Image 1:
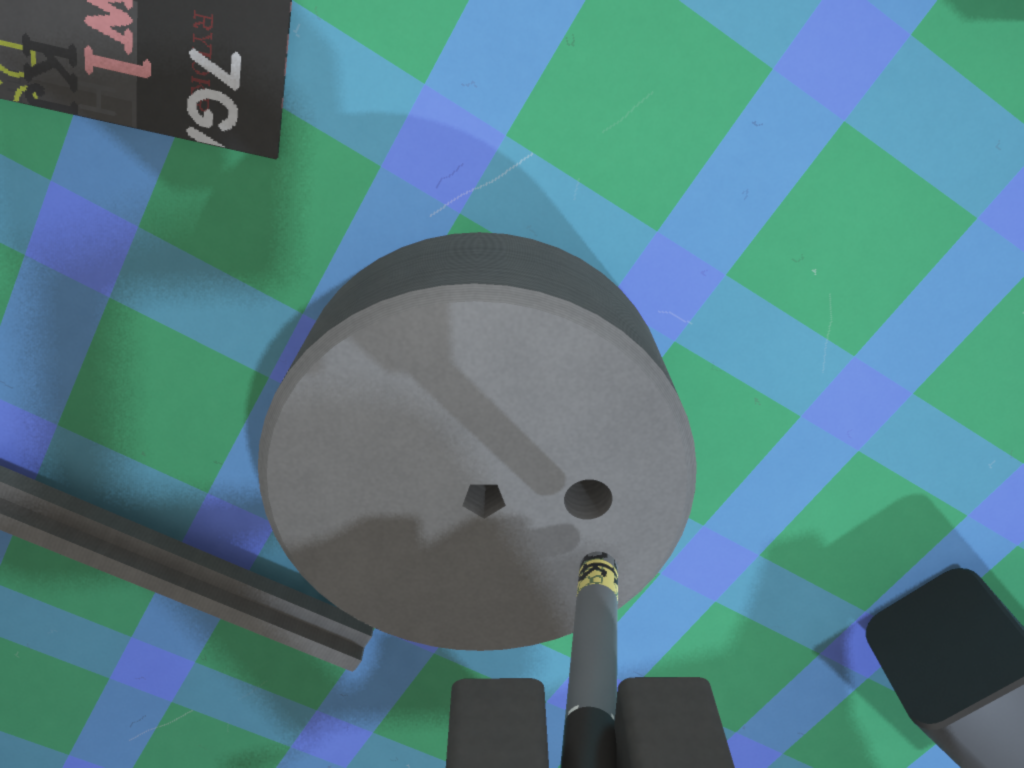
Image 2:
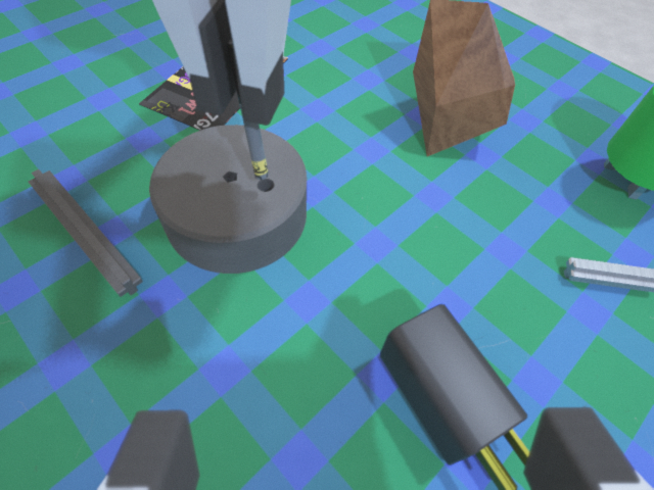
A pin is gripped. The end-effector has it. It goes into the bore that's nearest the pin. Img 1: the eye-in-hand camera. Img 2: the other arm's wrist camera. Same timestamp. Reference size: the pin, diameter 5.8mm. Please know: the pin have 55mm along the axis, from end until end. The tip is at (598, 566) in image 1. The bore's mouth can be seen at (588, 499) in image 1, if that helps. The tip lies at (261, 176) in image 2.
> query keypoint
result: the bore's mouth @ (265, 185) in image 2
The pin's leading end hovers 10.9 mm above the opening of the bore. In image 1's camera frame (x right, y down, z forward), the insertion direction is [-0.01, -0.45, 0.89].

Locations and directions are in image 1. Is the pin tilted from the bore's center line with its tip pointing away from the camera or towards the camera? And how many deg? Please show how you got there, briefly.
If it were straight, the pin would be seen about 41° from end-on
It's seen about 31° from end-on
Its tail end leans 41 - 31 = 10° towards the camera, so its tip points away from the camera
Final answer: away, 10°

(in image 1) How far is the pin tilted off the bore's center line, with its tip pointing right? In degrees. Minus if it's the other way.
6

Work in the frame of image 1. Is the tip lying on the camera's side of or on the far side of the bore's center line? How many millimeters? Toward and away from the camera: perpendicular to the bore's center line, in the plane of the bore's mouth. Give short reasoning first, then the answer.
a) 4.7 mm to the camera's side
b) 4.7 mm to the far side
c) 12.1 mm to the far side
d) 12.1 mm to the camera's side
Image 1: tip at (598, 566), bore at (588, 499)
Image 2: tip at (261, 176), bore at (265, 185)
Let g be the gap along the axis, d the offset away from image 1's camera, and s the offset to the right in image 1
s ≈ -0.1 mm
In image 1 it looks 10.2 mm out along the axis: 0.59 g + 0.81 d = 10.2
In image 2 it looks 3.8 mm out along the axis: 0.66 g - 0.73 d - 0.18 s = 3.8
Solving: g = 10.9 mm, d = 4.7 mm
Final answer: b
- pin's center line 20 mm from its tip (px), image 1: (594, 648)
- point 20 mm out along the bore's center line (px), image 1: (602, 584)
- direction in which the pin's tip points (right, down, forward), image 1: [0.13, -0.30, 0.94]
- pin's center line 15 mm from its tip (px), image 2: (255, 146)
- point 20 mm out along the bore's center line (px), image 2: (262, 153)
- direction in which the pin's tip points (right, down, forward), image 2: [0.05, 0.69, 0.72]
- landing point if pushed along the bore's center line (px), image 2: (263, 193)
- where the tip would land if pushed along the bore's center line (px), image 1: (591, 522)

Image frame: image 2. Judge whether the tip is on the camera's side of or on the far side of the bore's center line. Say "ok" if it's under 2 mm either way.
camera's side

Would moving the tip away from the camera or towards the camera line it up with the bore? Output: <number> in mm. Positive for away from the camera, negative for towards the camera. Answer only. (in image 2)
4.5

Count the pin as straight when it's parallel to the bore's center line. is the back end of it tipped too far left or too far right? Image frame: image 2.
left
